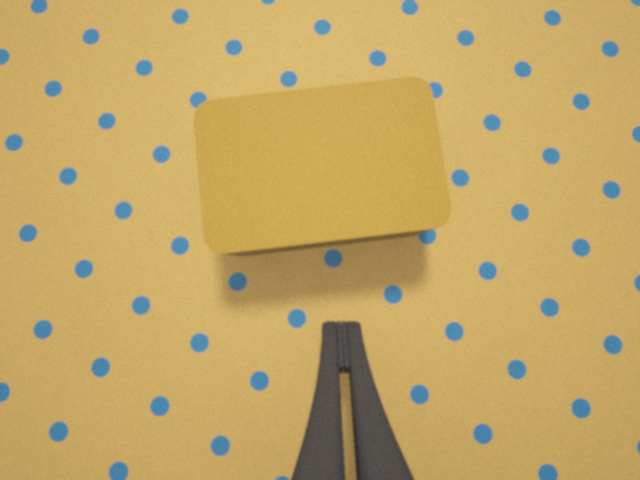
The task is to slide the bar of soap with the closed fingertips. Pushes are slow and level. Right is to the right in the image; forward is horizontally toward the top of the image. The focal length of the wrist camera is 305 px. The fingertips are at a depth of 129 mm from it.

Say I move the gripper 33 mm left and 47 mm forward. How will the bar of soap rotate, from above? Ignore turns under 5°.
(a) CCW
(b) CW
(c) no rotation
b

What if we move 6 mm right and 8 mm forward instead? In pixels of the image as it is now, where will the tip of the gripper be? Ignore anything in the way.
(354, 305)
